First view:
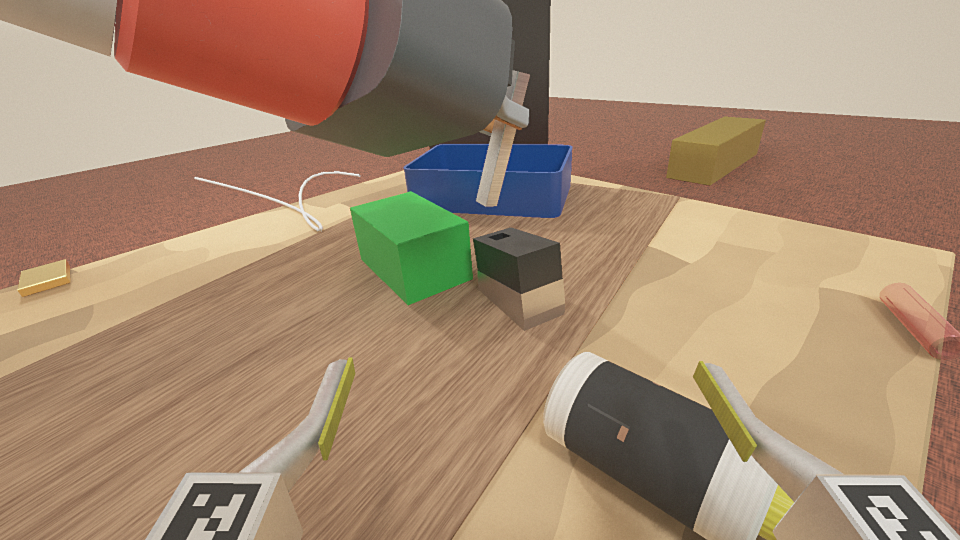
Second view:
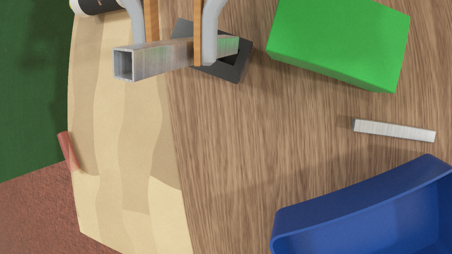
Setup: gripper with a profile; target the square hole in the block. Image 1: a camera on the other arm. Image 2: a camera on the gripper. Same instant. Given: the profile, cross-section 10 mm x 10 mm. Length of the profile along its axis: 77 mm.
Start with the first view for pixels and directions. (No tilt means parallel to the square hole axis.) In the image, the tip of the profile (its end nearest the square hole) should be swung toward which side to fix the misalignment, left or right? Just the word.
right

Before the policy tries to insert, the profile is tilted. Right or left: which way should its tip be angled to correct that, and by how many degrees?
Right, 21 degrees

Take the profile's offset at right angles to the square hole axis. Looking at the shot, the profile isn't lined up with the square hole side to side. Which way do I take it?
Right

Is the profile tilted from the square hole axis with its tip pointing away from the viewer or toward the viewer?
Away

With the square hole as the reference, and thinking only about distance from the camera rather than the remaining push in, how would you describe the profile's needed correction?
Further from the camera

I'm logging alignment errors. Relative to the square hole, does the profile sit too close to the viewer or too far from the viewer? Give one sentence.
It sits too close to the viewer.

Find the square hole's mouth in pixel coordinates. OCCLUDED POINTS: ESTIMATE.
[499, 236]

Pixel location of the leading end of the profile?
[486, 203]

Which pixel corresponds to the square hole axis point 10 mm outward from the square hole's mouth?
[497, 221]

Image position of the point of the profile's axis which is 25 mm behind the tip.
[495, 164]

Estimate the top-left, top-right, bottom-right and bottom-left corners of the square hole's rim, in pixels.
[487, 237], [502, 232], [511, 235], [496, 240]

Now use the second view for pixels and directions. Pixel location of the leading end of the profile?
[230, 44]

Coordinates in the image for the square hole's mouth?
[228, 54]

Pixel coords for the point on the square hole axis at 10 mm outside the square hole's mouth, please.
[226, 53]

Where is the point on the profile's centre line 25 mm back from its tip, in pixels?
[208, 47]

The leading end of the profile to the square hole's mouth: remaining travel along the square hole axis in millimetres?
23 mm

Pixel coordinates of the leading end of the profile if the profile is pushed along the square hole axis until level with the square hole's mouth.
[233, 48]

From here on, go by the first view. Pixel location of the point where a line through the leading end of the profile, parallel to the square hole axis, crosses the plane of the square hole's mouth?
[491, 238]
